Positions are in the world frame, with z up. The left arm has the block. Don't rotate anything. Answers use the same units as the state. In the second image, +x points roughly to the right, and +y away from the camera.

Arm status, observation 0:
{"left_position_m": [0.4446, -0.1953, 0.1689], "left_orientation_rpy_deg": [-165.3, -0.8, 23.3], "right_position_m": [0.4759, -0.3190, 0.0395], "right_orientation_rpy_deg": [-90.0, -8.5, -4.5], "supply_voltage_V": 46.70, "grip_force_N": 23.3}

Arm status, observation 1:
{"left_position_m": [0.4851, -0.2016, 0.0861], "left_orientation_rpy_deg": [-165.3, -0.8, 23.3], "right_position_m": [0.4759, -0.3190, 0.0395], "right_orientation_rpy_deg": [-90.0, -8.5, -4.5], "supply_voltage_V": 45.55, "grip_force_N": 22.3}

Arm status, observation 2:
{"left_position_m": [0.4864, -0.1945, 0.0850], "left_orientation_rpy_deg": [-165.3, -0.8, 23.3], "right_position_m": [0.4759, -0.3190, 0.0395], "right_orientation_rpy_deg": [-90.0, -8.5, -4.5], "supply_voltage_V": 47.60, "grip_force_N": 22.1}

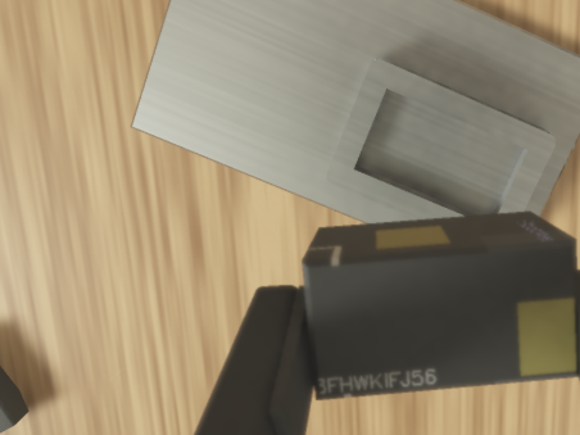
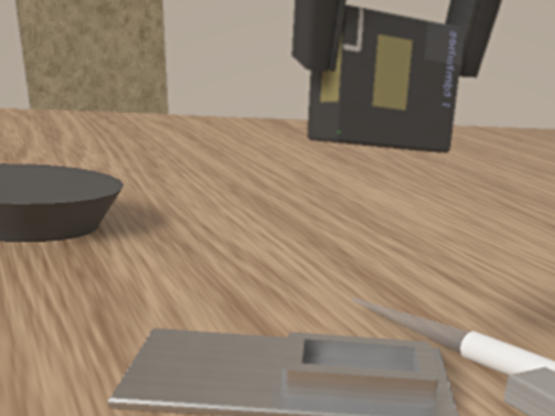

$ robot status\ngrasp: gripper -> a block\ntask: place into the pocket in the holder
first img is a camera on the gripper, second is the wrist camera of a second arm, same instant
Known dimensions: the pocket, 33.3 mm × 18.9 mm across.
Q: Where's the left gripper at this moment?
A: [0.4864, -0.1945, 0.0850]
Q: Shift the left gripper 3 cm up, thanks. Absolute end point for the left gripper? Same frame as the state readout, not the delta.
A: [0.4864, -0.1945, 0.1150]
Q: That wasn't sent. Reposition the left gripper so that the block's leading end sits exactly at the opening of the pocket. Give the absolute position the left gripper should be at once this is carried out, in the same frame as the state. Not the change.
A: [0.4872, -0.1873, 0.0286]
